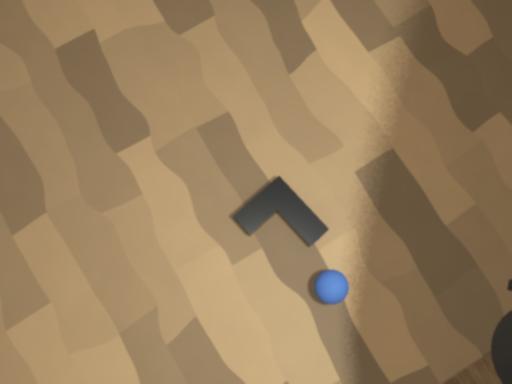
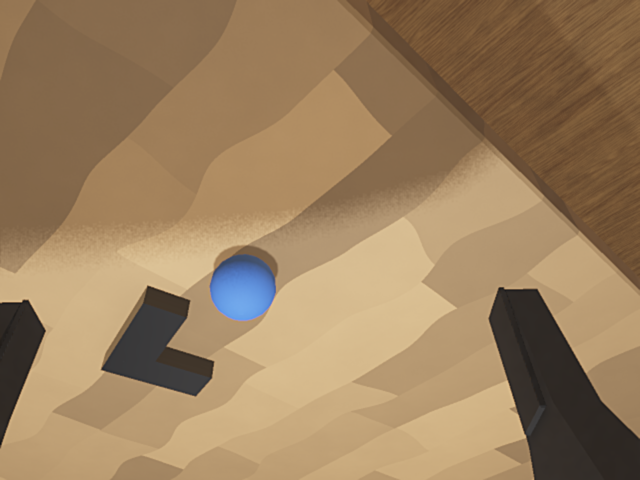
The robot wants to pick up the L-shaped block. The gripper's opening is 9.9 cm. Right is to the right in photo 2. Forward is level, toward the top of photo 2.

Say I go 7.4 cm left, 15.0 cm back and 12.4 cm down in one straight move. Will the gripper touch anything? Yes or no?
Yes
